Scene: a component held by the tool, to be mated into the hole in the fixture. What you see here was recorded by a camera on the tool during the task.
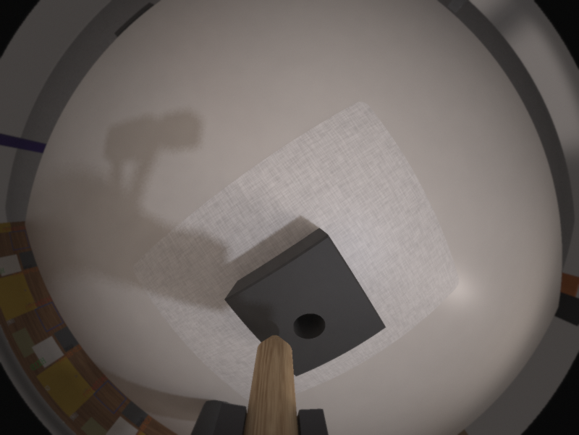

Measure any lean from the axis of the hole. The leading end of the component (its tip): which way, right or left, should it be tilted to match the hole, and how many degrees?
Right, 2°
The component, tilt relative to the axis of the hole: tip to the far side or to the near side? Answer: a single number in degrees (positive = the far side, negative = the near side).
0
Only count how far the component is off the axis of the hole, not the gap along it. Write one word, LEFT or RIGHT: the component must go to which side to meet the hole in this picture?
RIGHT
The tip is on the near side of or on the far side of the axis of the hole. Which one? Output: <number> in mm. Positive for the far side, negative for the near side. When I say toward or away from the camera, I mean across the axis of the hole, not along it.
7.9
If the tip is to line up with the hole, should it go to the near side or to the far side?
near side
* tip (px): (275, 339)
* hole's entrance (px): (309, 326)
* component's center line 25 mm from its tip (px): (274, 359)
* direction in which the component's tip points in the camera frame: [-0.02, -0.03, 1.00]
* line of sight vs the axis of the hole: 35°
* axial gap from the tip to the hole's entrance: 7.2 mm
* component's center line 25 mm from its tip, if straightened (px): (272, 358)
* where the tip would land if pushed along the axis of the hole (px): (275, 334)
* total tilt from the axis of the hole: 2°
